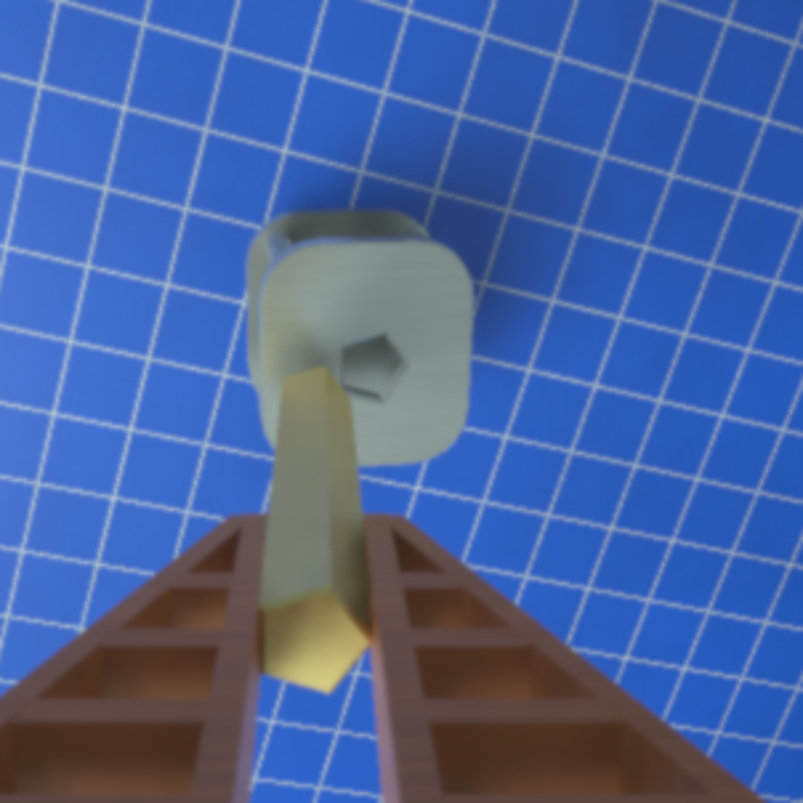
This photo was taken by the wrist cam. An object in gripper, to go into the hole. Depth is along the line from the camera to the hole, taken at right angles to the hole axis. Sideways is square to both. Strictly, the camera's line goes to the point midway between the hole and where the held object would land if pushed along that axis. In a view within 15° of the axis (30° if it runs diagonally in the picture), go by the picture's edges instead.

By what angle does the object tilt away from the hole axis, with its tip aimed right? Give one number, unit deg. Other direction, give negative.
6
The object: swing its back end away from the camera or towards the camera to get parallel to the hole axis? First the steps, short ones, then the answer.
Tip at (313, 399)
50 mm back along its center line: (312, 529)
If it were straight, that would be at (369, 543)
The difference has a component of 35.8 px towards the camera
At about 7.4 px/mm, that's 35.8 / 7.4 = 4.8 mm
Its back end leans asin(4.8 / 50) = 6° that way, so its tip points away from the camera
Answer: away
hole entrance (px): (372, 369)
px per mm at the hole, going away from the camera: 5.3
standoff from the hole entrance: 8.5 mm
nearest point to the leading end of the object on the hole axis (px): (382, 386)
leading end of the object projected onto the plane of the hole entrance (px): (306, 381)
